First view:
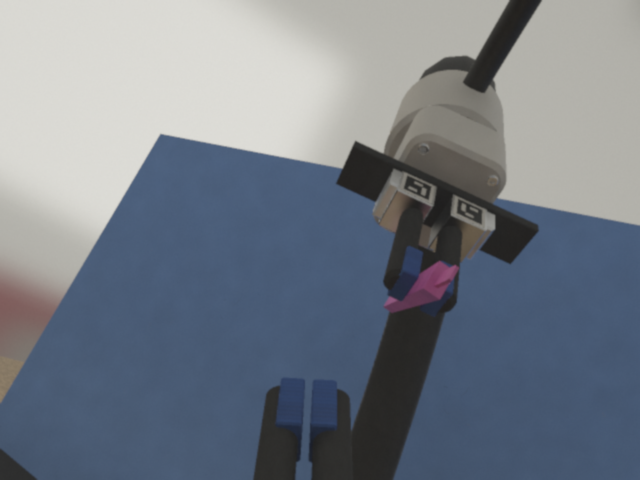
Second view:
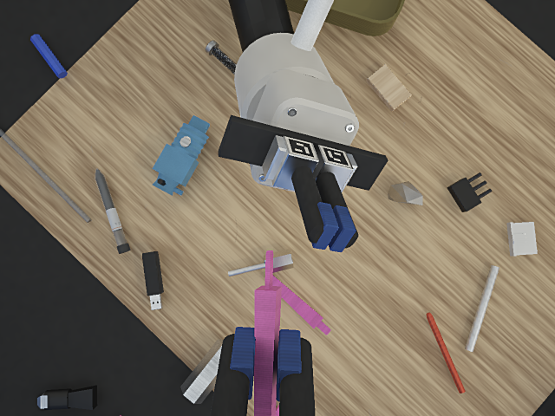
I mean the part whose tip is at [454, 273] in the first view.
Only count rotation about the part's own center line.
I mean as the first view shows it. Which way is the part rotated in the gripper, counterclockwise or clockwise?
Clockwise
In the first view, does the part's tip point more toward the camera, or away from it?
Toward
